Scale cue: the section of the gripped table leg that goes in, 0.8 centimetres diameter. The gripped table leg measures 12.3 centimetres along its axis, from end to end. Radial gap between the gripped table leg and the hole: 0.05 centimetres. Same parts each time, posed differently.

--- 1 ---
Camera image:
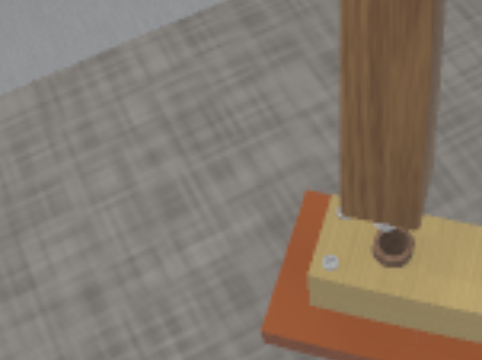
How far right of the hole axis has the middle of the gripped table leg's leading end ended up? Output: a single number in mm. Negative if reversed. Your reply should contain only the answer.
-3

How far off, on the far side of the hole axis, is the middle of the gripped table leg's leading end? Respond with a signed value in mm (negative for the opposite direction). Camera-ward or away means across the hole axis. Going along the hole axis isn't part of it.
+2

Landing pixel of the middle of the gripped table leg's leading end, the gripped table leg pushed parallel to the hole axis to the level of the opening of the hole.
(384, 235)

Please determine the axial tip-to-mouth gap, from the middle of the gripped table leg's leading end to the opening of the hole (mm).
11 mm

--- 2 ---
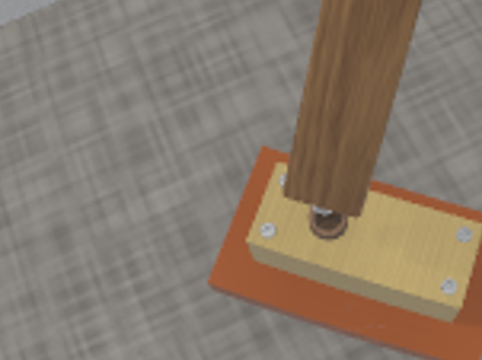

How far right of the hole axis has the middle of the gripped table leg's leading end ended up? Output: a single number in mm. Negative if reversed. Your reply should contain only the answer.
-1

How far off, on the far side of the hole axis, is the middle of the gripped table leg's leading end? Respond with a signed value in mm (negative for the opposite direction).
-2

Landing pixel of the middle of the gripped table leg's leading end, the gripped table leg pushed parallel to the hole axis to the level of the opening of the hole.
(325, 222)

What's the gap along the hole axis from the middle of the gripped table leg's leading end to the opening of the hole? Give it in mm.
Can't tell exactly from this far: probably 8 to 33 mm. A closer look would settle it.

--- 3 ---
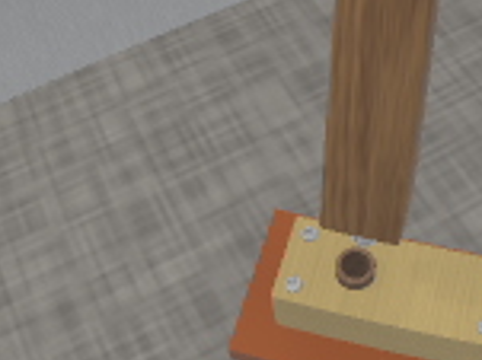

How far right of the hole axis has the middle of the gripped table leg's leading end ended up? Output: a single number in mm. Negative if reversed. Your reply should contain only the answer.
+2

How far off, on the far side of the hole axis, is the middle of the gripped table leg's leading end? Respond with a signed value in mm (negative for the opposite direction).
+2

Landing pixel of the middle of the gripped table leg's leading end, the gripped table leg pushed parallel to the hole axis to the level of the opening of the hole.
(362, 260)

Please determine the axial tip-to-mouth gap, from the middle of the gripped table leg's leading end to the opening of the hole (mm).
17 mm

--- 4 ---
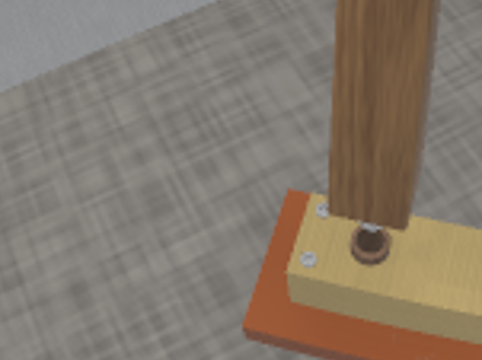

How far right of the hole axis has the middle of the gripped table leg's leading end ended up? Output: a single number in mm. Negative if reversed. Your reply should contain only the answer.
0

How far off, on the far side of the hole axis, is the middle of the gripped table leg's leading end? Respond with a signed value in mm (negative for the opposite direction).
0

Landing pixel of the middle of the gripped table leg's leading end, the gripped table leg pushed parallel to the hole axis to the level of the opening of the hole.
(370, 241)

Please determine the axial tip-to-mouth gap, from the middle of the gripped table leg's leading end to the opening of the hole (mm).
14 mm

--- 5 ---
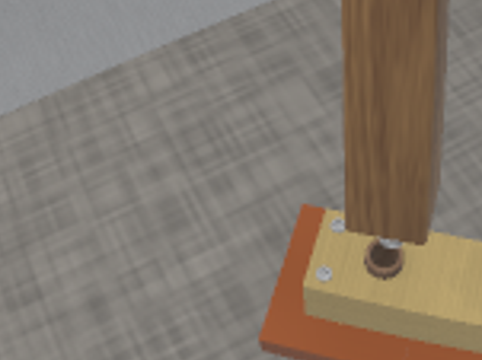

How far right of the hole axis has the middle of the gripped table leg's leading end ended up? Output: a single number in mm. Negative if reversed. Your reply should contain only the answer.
+2

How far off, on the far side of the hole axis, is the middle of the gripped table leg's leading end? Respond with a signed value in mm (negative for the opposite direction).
-5

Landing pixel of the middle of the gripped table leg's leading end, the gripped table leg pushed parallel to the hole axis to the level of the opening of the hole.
(388, 269)

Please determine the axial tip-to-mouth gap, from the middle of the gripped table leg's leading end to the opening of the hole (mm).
22 mm

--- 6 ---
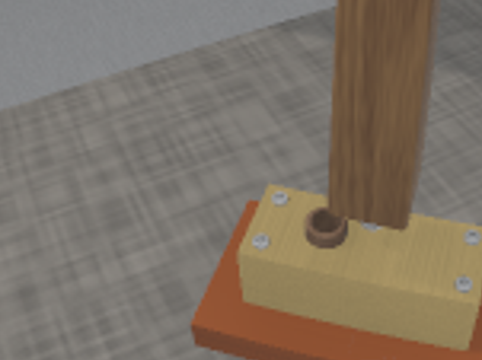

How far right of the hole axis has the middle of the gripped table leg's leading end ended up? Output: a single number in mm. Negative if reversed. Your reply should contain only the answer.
+13

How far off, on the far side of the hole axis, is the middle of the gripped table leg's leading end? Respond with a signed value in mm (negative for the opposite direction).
-1

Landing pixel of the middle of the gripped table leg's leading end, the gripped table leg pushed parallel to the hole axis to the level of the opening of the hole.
(372, 225)

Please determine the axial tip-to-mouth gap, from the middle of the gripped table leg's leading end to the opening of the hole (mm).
3 mm

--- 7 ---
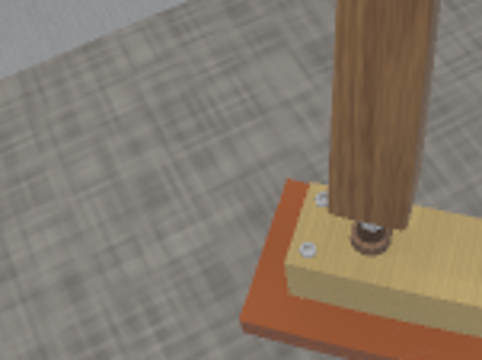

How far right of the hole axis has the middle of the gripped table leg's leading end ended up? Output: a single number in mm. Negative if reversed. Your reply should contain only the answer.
0

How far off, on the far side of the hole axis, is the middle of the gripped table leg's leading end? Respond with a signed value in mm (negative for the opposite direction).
0

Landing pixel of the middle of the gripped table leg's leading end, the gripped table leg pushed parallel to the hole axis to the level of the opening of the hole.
(371, 229)

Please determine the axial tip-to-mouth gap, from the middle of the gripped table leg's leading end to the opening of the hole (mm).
7 mm

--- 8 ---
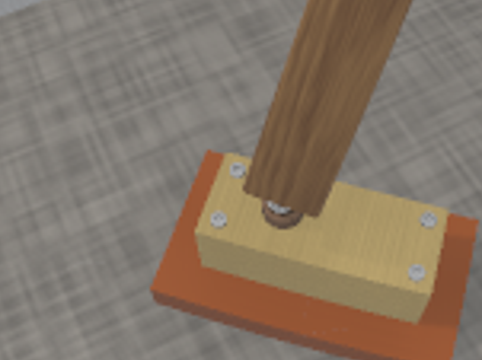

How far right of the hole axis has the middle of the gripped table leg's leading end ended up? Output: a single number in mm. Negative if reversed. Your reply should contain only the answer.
-1

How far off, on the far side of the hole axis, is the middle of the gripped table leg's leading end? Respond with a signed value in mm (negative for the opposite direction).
-1

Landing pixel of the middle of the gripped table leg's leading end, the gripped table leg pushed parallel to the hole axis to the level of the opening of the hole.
(280, 205)

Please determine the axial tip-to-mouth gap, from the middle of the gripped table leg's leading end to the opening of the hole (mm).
3 mm
